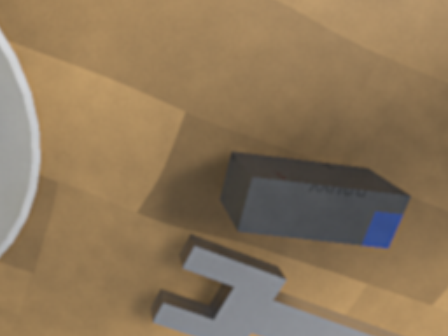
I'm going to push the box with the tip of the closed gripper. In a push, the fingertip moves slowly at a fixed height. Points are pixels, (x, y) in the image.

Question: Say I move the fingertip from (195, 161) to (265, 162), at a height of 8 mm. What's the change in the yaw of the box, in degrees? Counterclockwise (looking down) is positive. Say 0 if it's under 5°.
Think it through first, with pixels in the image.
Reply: In the image, it goes mostly right.
The center of mass is at (306, 197). Projected to the push's height, it's at (298, 189).
The push's line passes above the center of mass.
Pushing right, above the center of mass, turns it clockwise.
Answer: -6
